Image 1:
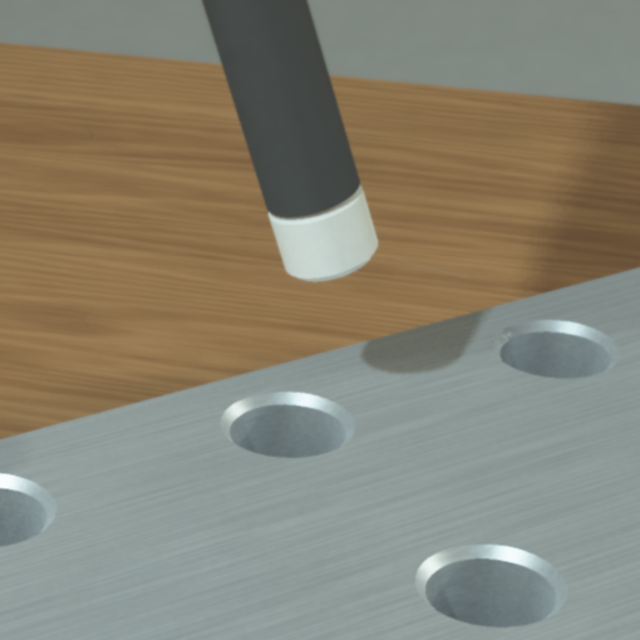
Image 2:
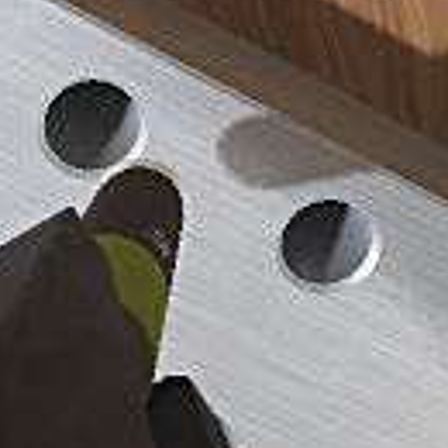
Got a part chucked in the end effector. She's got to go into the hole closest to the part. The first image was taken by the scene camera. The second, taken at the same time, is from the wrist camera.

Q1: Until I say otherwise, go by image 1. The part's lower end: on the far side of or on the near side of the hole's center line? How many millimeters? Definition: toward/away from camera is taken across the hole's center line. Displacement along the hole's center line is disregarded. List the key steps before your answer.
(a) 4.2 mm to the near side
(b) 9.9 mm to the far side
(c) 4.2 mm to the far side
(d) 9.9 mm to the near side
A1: Image 1: leading end at [333, 261], hole at [287, 424]
Image 2: leading end at [143, 200], hole at [92, 128]
Let g be the gap along the axis, d the offset away from image 1's camera, and s the offset to the right in image 1
s ≈ 4.9 mm
In image 1 it looks 19.9 mm out along the axis: 0.87 g + 0.49 d = 19.9
In image 2 it looks 5.7 mm across the axis (right is positive): 0.93 d + 0.36 s = 5.7
Solving: g = 20.5 mm, d = 4.2 mm
Final answer: c
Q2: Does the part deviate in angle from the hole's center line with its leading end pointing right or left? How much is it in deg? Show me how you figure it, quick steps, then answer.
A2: Leading end at [333, 261]
30 mm back along its center line: [265, 37]
If it were straight, that would be at [342, 28]
The difference has a component of 76.4 px left
At about 8.6 px/mm, that's 76.4 / 8.6 = 8.9 mm
Its tail end leans asin(8.9 / 30) = 17° that way, so its leading end points right
Final answer: 17 degrees right
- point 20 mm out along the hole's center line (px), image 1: [292, 278]
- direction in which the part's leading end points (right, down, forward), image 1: [0.29, 0.87, 0.40]
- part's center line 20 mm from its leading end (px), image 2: [132, 228]
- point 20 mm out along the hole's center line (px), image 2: [98, 183]
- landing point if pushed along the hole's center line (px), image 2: [132, 143]
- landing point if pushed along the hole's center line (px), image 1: [327, 409]
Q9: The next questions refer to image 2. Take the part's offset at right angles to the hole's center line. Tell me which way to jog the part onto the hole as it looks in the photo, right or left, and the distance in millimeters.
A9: Left, 5.5 millimeters
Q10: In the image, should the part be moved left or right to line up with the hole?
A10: Left
